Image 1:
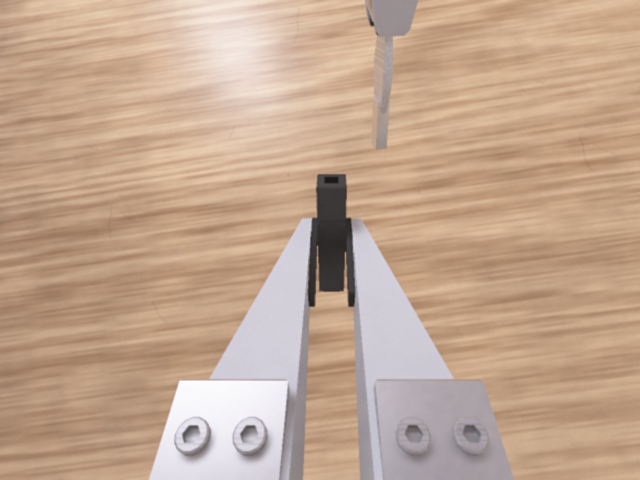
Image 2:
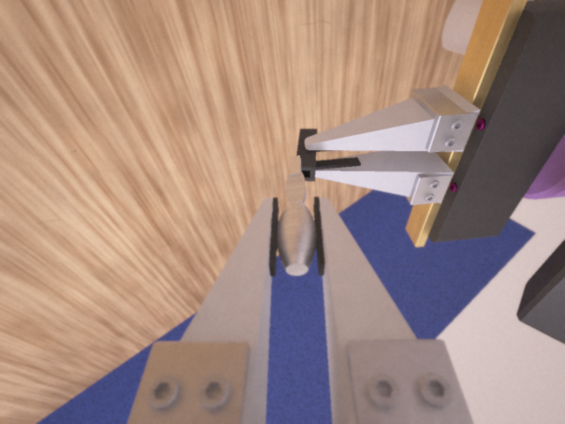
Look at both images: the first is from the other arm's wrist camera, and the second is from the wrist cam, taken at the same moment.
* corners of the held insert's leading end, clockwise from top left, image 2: (289,156), (299,155), (301,161), (291,163)

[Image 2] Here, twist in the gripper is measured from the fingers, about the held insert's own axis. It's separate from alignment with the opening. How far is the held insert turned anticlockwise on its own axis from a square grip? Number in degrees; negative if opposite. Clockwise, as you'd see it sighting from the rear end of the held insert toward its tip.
11
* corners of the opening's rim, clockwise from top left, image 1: (325,176), (338,176), (338,183), (324,183)

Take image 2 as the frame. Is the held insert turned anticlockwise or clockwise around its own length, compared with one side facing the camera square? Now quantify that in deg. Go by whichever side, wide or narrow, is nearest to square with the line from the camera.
Hard to tell from this view: somewhere between 3° anticlockwise and 34° anticlockwise. I'd look again from closer, or from another side.

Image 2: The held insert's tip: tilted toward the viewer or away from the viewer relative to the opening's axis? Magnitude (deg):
2° toward

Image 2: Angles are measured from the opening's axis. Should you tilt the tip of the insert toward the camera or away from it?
away

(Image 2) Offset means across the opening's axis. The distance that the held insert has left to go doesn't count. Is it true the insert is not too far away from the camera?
Yes

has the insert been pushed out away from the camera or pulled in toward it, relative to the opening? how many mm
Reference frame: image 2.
pulled in toward the camera, 12.3 mm

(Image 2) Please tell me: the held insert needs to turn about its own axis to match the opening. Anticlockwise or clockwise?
clockwise

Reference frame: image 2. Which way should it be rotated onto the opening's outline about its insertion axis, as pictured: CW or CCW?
CW
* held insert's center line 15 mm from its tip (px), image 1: (382,86)
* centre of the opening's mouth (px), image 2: (305,174)
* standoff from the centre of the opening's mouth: 8.0 mm
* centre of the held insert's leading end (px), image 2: (295,159)
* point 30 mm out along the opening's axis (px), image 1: (331,53)
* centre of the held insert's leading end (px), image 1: (378,146)
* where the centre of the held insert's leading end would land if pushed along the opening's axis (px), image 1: (376,174)
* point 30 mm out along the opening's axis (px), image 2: (300,219)

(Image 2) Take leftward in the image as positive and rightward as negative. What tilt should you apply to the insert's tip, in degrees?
-5°

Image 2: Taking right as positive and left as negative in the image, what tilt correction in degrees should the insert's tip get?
5°
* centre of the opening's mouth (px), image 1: (331,179)
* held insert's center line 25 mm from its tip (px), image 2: (296,200)

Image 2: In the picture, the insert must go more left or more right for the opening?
More right

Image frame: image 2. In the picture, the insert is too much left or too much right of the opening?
Too much left
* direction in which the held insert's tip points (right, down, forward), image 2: [0.00, -0.71, 0.71]
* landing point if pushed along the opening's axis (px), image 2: (296,149)

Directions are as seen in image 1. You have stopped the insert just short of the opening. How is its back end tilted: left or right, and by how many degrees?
Left, 2°
